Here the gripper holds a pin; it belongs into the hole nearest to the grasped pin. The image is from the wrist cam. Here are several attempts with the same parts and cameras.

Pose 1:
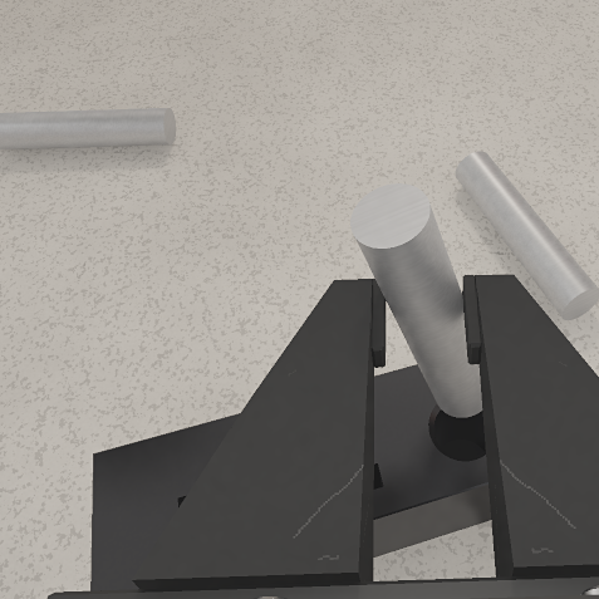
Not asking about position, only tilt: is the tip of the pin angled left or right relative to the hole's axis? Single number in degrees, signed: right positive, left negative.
12
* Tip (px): (463, 388)
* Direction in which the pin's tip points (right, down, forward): [0.24, 0.67, 0.70]
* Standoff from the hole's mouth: 0.0094 m

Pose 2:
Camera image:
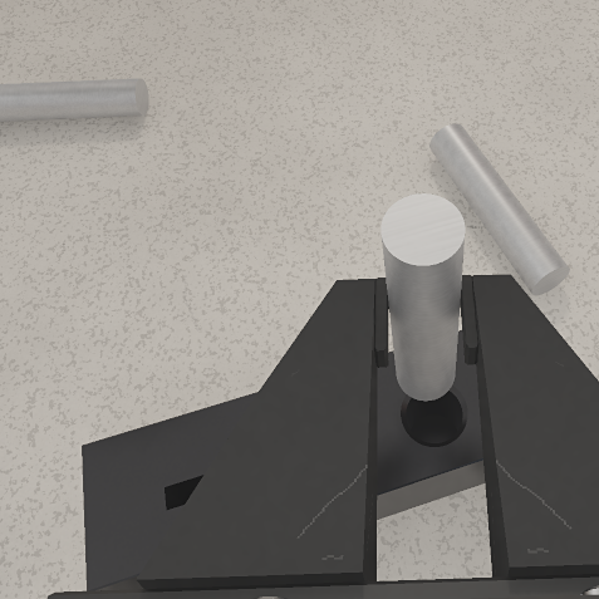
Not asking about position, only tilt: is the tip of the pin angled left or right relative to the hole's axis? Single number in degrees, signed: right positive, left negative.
0
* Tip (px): (425, 371)
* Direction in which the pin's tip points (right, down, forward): [0.02, 0.60, 0.80]
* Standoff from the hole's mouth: 0.0141 m

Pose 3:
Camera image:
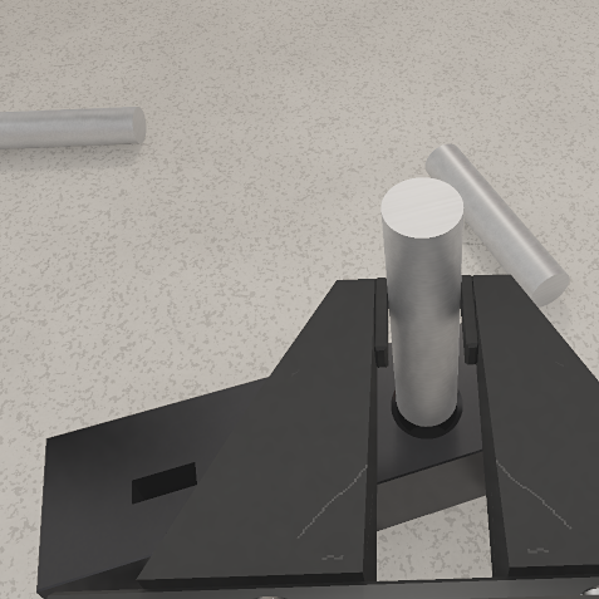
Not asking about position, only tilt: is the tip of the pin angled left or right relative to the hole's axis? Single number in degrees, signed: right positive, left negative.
0
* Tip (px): (426, 397)
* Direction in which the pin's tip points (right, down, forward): [0.02, 0.72, 0.69]
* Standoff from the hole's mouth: 0.0027 m

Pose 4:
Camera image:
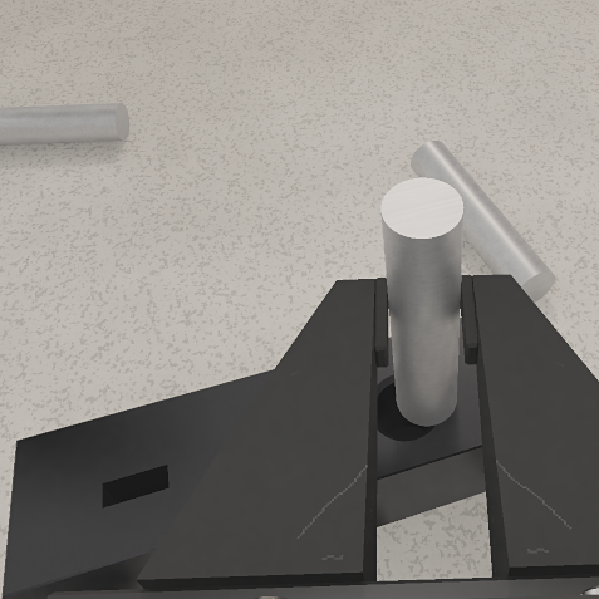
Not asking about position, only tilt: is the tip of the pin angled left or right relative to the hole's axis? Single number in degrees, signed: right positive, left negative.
0
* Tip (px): (426, 397)
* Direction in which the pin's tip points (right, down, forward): [0.02, 0.72, 0.69]
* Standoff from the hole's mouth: 0.0002 m

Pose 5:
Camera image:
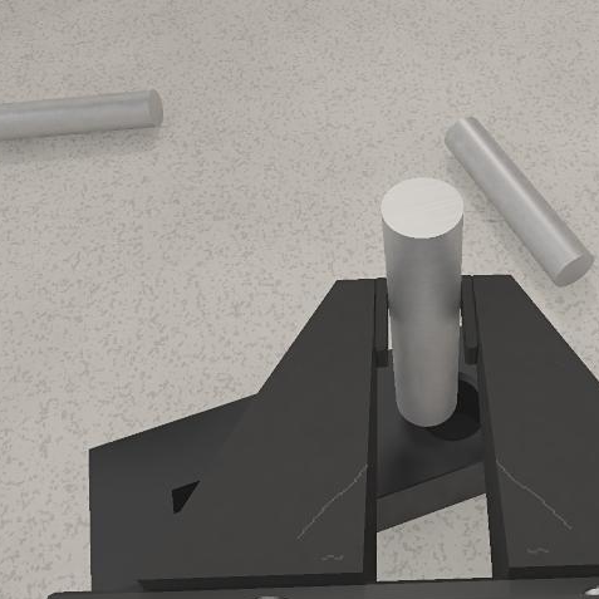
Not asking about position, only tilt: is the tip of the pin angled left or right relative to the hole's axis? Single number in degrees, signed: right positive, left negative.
-4
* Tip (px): (426, 397)
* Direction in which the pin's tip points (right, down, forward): [0.02, 0.72, 0.69]
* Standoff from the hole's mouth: 0.0055 m

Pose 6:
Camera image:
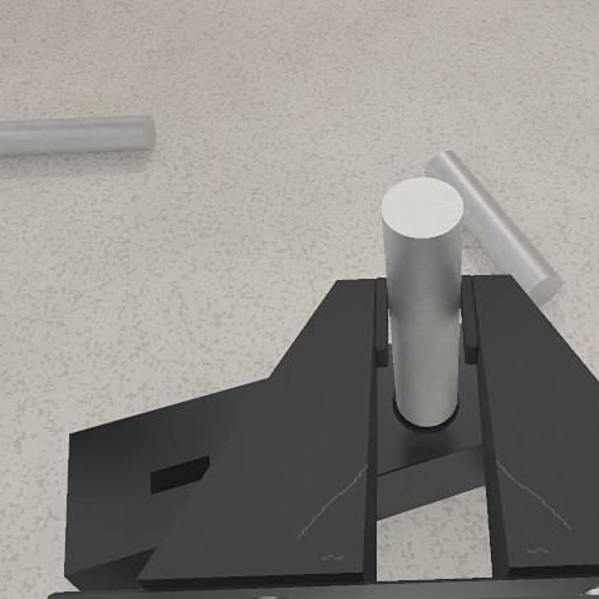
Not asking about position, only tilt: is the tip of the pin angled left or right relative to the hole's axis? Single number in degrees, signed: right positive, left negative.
0
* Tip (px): (426, 397)
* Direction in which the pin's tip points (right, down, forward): [0.02, 0.72, 0.69]
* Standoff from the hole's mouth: 0.0113 m

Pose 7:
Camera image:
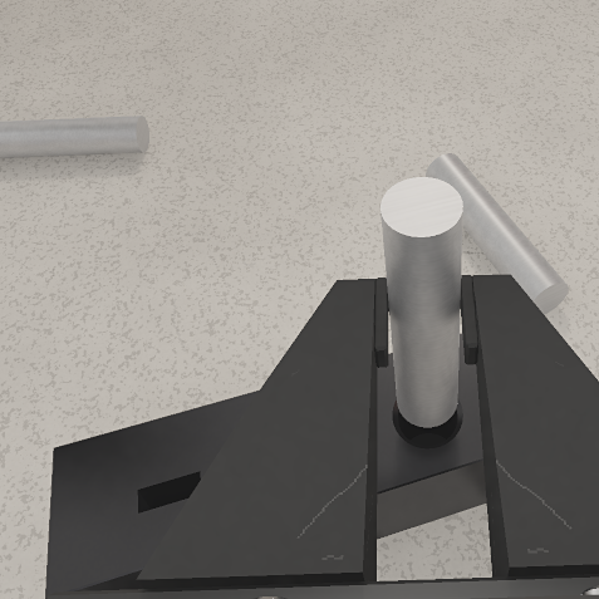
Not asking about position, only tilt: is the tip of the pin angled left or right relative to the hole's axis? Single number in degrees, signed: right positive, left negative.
0
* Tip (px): (427, 398)
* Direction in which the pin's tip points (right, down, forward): [0.02, 0.73, 0.68]
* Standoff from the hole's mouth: 0.0066 m

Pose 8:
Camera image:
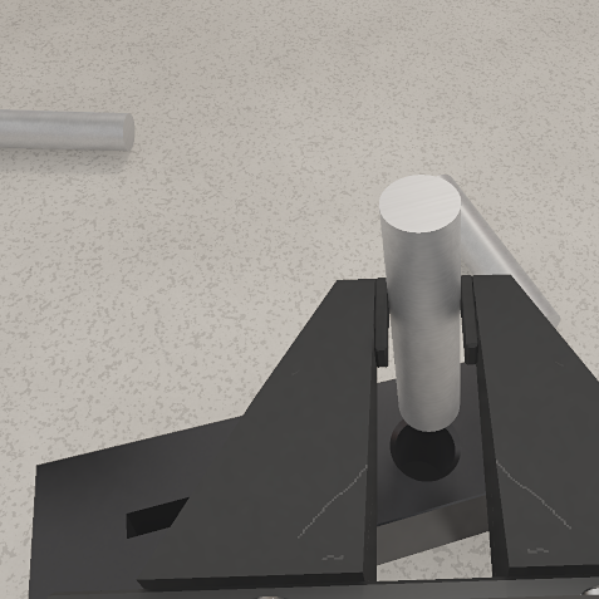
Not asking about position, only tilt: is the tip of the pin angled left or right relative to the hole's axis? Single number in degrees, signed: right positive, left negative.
6
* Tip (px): (429, 403)
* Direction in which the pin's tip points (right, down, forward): [0.04, 0.75, 0.66]
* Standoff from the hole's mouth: 0.0103 m
